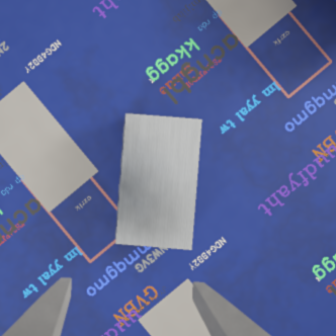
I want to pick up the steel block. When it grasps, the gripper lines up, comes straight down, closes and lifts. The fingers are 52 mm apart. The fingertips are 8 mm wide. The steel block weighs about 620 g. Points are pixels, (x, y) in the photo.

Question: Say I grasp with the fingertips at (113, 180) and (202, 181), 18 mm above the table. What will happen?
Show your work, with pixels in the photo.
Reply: Way in: clear.
The fingers overlap it by 7 mm from their tips.
Width at the pads: 43 mm
Once gripped, the pads press on it head-on.
Weight: about 620 g
Center of mass: (155, 179), 1 mm horizontally from the middle of where it's gripped
The pads can hold that.
Answer: It's held firmly, and lifts cleanly.
